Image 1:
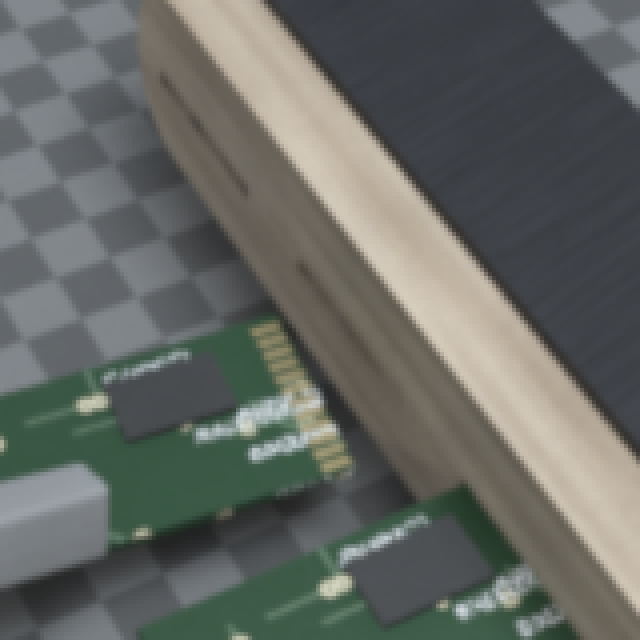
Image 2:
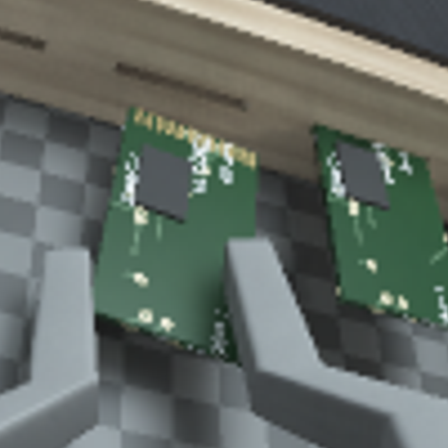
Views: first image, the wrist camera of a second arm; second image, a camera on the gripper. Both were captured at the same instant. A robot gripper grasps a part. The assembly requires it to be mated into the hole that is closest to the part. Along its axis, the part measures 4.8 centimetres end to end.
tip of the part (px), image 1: (314, 391)
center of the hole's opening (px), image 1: (348, 330)
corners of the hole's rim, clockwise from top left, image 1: (297, 254), (403, 398), (402, 411), (296, 267)
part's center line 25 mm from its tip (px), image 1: (120, 451)
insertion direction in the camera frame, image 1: [0.88, -0.31, 0.37]
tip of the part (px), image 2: (193, 132)
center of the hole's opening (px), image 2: (183, 87)
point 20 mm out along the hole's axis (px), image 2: (185, 163)
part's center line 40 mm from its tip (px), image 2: (172, 300)
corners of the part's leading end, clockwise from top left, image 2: (129, 104), (258, 153), (254, 159), (126, 111)
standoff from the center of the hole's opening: 7 mm
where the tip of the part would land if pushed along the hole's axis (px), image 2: (192, 109)
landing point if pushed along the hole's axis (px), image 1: (360, 372)
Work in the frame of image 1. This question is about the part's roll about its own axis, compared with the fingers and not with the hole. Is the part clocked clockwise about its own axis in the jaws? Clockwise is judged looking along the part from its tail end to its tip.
yes
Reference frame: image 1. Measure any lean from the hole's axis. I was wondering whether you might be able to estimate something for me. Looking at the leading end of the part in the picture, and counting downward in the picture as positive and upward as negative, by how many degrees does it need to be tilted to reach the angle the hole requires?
-5°
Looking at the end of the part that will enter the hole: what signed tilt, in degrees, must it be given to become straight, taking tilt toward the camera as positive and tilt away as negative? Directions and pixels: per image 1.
-4°
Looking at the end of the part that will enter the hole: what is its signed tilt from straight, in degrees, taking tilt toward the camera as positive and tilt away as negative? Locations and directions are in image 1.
4°
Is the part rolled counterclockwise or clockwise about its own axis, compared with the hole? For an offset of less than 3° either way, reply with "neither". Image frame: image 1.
neither
